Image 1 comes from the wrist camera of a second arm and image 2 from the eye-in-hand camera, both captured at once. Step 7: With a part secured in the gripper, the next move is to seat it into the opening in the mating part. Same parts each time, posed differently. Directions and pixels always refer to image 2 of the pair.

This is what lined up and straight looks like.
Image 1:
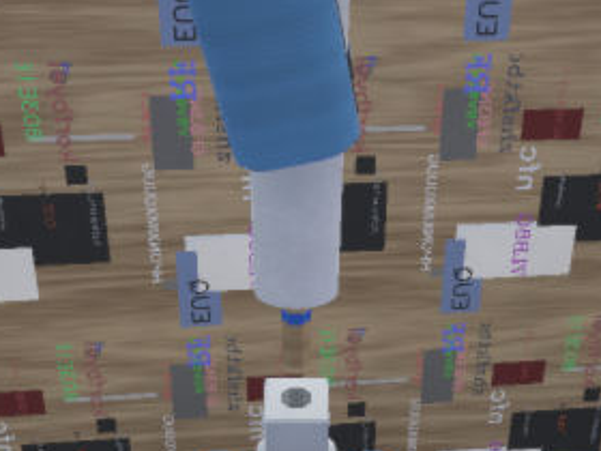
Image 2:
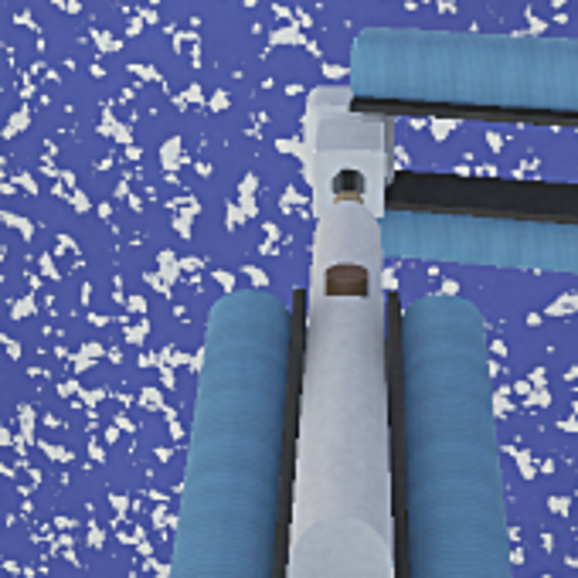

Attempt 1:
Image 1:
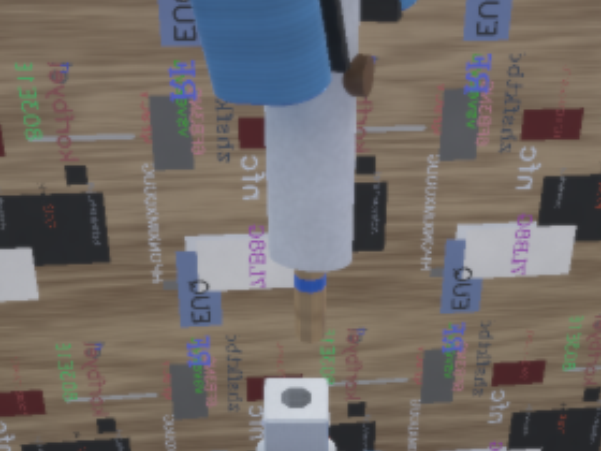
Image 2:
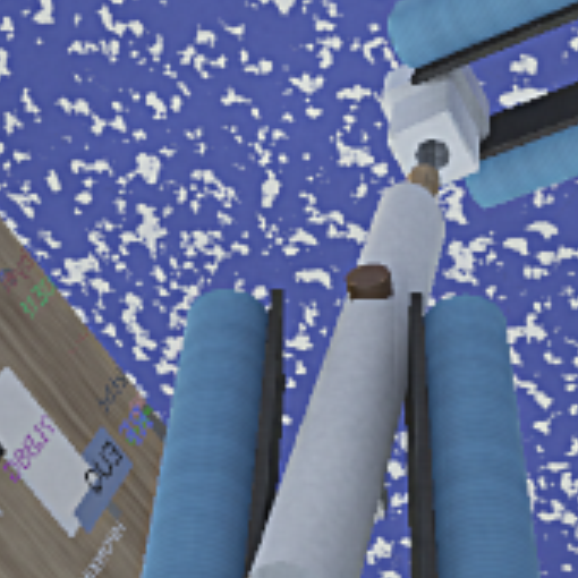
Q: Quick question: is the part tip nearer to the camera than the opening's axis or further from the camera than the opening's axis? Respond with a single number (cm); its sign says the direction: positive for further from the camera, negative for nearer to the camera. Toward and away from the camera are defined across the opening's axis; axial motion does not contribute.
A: -0.16
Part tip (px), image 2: [424, 177]
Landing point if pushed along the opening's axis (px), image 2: [427, 142]
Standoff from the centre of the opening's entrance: 1.11 cm

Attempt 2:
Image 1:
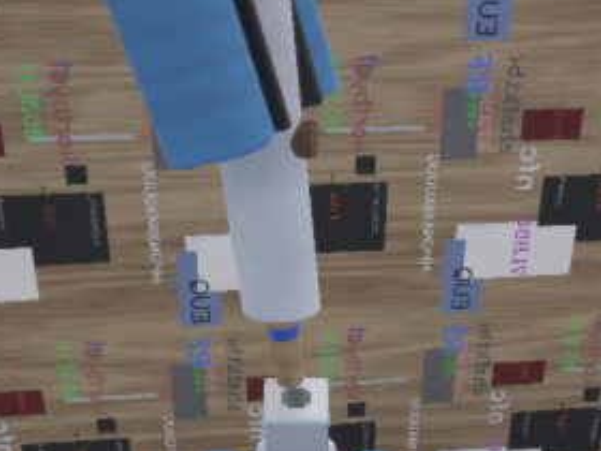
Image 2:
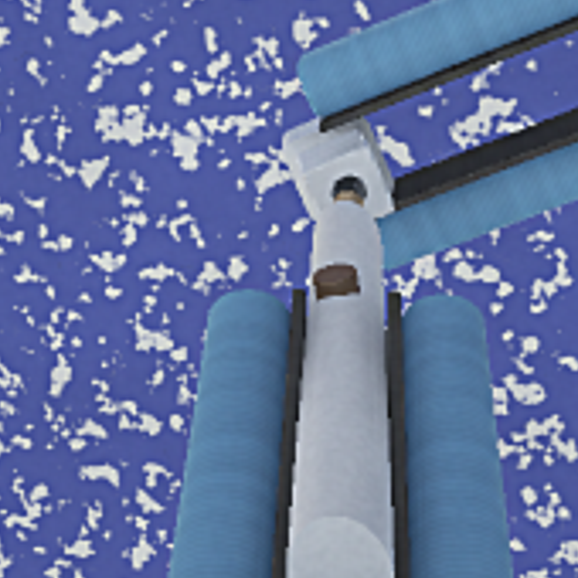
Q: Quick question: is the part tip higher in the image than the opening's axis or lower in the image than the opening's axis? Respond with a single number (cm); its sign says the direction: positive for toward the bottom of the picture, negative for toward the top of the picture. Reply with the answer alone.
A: 0.10
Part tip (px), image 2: [348, 205]
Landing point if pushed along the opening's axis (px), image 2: [346, 201]
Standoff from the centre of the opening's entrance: 0.24 cm

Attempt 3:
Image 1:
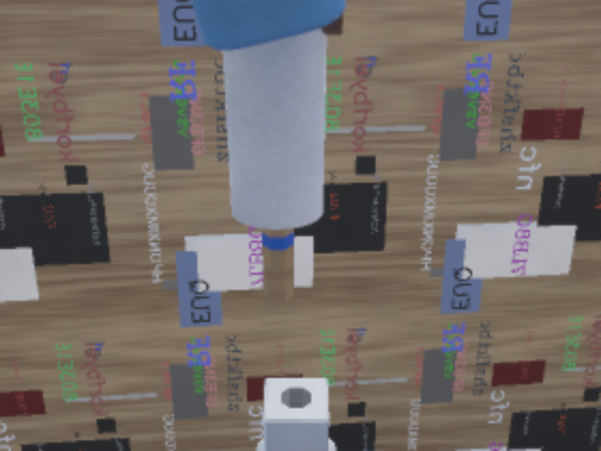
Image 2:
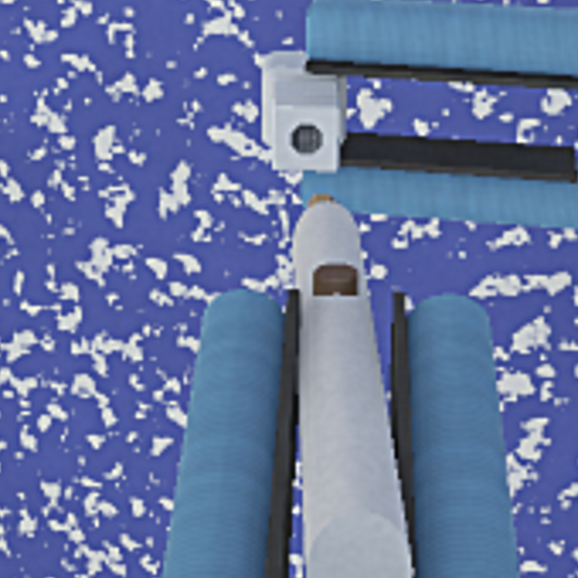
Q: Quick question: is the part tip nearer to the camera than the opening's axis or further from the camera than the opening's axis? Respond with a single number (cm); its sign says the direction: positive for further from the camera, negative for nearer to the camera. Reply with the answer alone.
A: 0.23
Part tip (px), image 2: [322, 207]
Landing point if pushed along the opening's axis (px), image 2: [317, 155]
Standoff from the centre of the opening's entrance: 1.89 cm

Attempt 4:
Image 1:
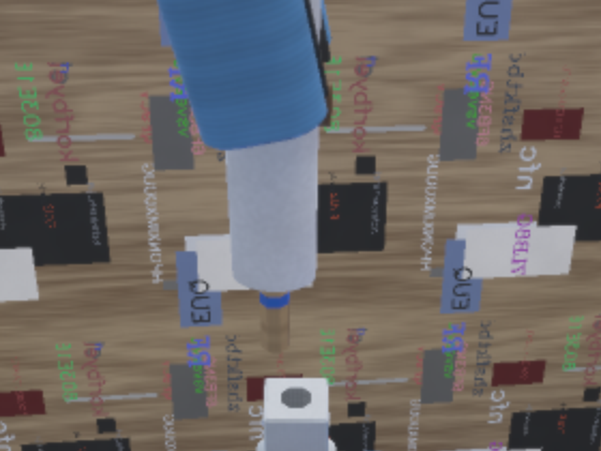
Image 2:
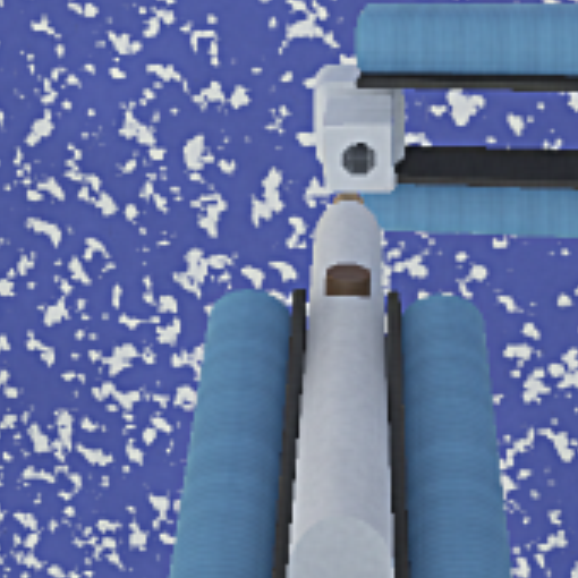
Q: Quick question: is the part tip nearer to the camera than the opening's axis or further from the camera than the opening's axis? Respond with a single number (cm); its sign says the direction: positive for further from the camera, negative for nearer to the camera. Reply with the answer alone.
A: 0.28
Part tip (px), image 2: [348, 205]
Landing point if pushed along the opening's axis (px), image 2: [349, 180]
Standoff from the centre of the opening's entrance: 0.84 cm
